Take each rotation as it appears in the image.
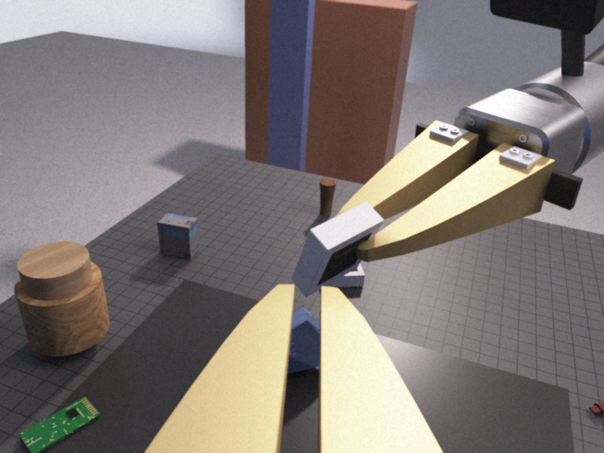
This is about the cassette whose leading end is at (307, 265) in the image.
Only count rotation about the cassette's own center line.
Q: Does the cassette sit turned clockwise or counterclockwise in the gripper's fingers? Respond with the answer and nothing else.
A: clockwise

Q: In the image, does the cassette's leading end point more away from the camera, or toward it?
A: toward
